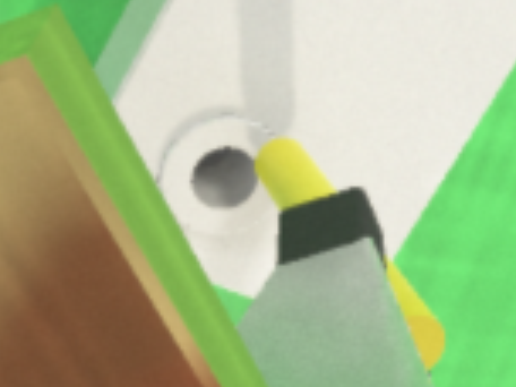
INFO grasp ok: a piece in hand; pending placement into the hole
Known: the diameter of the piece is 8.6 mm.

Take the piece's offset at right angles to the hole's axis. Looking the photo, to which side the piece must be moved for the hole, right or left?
Left
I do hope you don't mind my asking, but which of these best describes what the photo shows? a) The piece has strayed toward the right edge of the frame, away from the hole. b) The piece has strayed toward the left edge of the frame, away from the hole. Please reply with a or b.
a
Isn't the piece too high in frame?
Yes
